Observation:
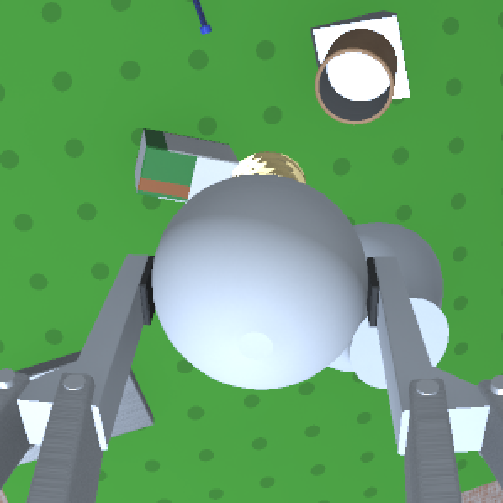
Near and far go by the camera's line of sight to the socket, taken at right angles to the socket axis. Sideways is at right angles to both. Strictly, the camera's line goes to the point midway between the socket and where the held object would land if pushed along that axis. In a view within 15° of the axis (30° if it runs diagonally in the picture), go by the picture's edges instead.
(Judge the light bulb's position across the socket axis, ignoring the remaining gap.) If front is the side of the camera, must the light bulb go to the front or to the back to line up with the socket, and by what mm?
To the front, 29.0 mm.
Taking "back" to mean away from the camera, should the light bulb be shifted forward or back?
forward
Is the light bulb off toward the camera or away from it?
away
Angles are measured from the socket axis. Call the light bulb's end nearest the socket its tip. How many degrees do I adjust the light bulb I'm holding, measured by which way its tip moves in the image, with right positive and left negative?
9.0°
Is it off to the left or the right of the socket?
left
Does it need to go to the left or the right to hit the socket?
right
